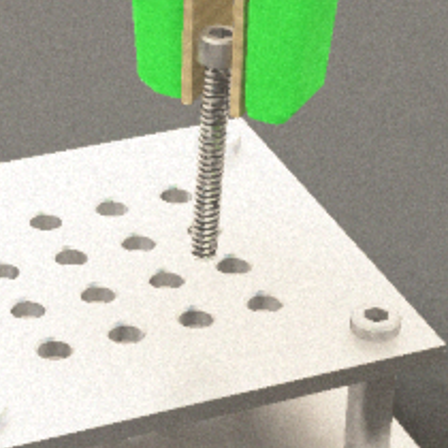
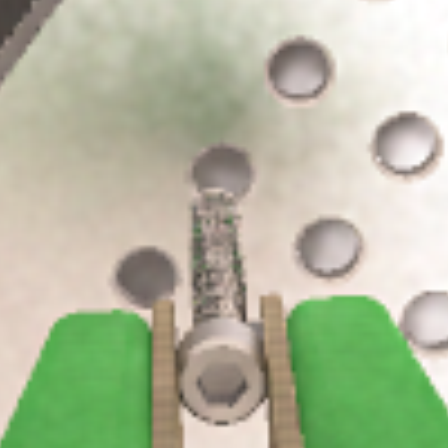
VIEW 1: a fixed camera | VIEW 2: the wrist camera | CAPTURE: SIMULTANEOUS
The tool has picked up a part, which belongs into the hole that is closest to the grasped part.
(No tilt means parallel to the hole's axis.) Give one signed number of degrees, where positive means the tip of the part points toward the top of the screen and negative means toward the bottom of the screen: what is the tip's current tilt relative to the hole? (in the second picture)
4
